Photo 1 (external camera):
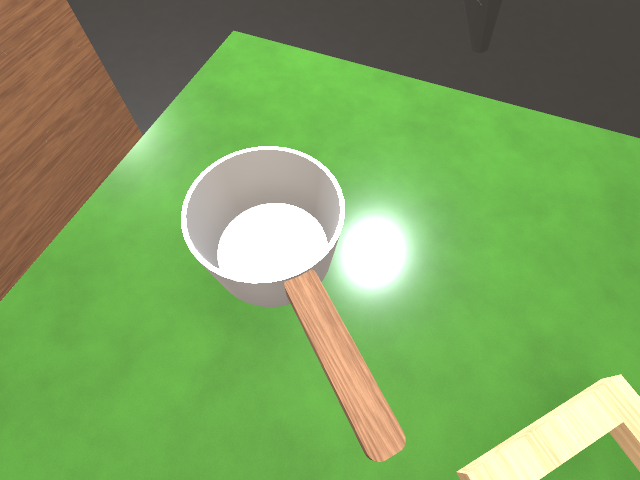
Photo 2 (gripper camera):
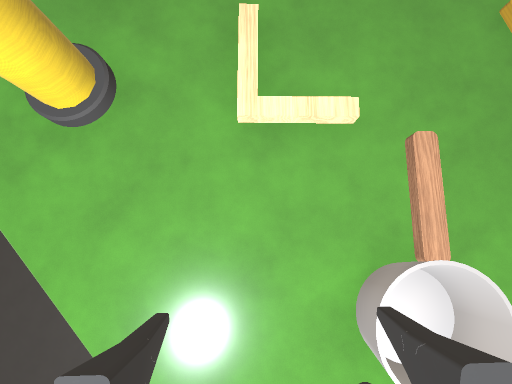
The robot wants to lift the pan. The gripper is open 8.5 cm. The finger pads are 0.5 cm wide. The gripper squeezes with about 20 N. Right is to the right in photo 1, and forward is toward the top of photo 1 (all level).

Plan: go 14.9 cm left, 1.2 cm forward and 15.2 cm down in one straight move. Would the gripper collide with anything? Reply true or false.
true
